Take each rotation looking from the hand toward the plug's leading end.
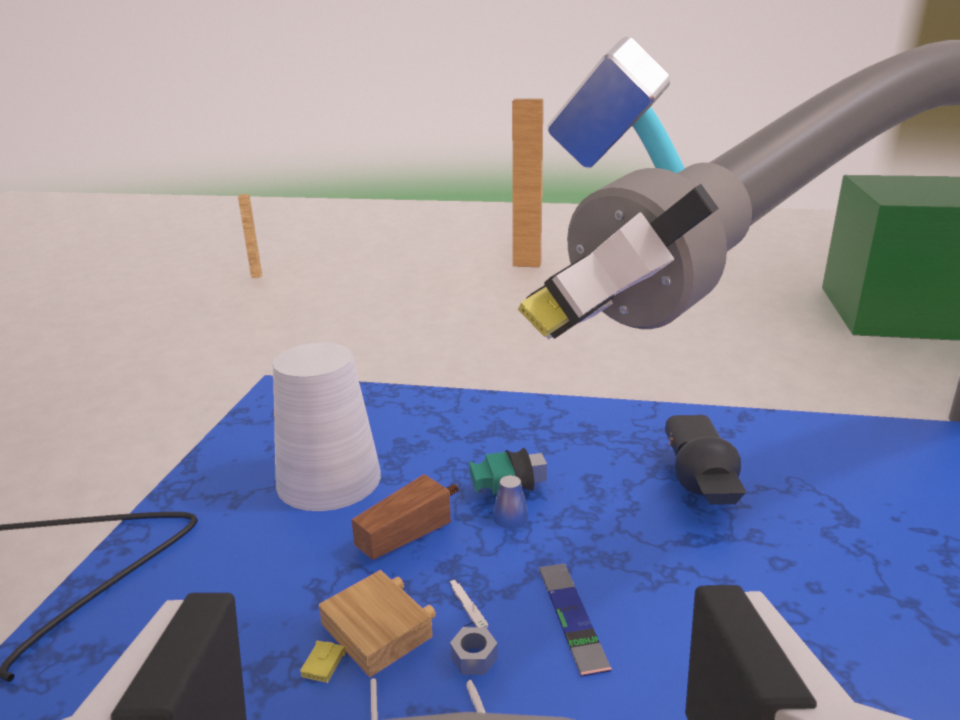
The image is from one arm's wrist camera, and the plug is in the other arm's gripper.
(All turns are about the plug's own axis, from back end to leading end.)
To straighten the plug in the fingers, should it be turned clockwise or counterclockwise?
counterclockwise

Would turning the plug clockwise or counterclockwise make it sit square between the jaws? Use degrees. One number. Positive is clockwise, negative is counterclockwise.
-15
